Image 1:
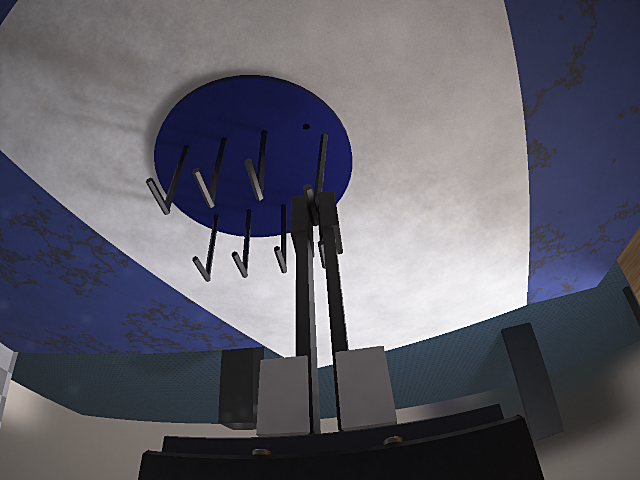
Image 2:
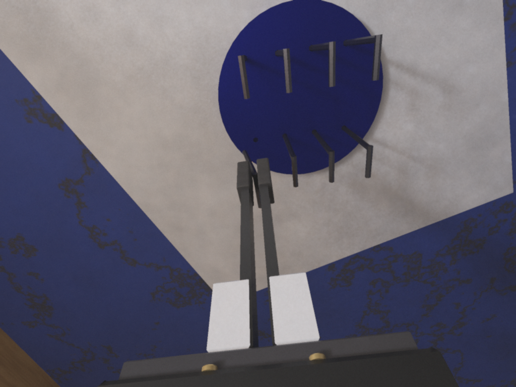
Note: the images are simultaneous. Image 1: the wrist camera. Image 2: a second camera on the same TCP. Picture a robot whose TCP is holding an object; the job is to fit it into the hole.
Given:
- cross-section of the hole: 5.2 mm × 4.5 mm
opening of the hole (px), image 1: [306, 126]
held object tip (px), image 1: [324, 135]
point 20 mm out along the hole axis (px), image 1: [307, 143]
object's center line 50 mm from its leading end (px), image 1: [317, 195]
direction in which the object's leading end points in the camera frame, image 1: [0.08, -0.81, 0.58]
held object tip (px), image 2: [244, 152]
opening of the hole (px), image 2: [255, 139]
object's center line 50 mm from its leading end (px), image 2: [252, 169]
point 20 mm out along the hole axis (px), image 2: [255, 146]
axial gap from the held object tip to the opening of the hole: 19.6 mm
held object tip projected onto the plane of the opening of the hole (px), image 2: [245, 145]
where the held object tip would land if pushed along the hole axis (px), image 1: [322, 119]

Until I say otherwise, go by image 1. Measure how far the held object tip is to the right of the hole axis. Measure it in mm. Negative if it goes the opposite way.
10.7

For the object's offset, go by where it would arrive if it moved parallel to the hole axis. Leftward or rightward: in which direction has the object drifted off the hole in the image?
Rightward

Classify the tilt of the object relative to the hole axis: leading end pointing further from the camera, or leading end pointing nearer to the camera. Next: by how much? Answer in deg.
nearer, 3.9°

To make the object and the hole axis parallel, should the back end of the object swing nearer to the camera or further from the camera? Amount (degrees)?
nearer, 3.9°

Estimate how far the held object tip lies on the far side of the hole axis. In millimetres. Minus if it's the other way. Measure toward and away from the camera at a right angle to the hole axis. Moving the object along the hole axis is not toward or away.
-4.3

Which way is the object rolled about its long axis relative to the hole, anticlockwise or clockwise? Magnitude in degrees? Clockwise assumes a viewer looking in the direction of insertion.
Hard to tell from this view: somewhere between 15.0° clockwise and 28.0° anticlockwise. A closer look or another angle would help.
